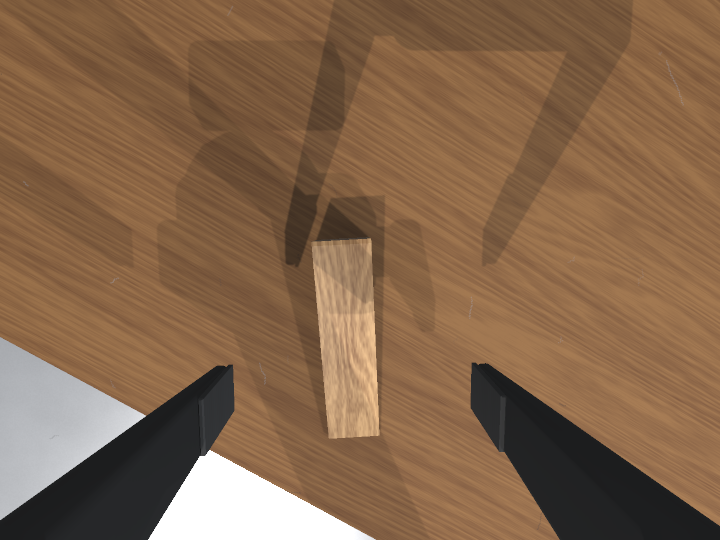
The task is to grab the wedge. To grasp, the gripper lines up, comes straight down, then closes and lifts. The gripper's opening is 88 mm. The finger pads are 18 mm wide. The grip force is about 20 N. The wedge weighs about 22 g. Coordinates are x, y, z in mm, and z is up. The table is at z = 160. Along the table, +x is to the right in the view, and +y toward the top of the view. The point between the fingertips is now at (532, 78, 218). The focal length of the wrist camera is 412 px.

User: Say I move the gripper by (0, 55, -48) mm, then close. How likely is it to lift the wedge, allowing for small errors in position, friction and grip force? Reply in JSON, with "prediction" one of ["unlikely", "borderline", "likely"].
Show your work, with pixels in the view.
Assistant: Open fingertips: (259, 234) and (445, 234)
Their height above the table: 10 mm
Way in: clear.
The fingers overlap it by 14 mm from their tips.
Width at the pads: 25 mm
Once gripped, the pads press on it head-on.
Weight: about 22 g
Center of mass: (346, 316), 36 mm horizontally from the middle of where it's gripped
The pads can hold that.
Answer: {"prediction": "likely"}
